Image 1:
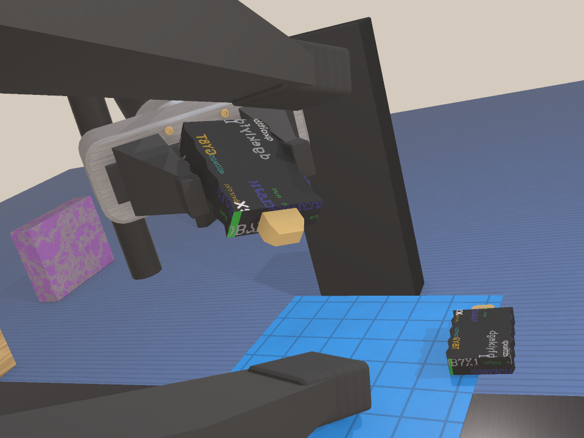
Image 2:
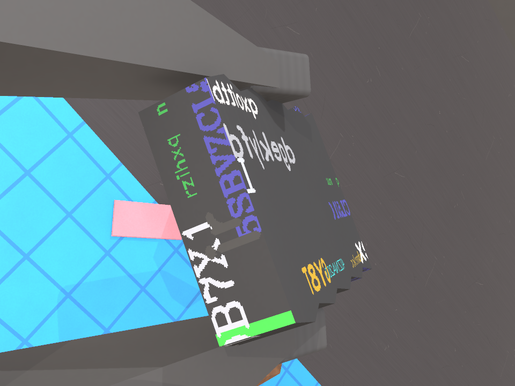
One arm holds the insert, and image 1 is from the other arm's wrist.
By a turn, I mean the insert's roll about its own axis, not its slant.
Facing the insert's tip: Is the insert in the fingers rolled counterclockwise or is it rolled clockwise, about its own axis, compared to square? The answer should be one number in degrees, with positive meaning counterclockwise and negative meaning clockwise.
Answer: -18
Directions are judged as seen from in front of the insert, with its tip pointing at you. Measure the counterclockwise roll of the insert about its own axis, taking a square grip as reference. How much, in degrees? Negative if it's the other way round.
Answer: -18
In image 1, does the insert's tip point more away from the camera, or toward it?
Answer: Toward
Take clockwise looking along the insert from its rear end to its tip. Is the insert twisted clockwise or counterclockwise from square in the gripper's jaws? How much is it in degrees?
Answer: Counterclockwise, 18°
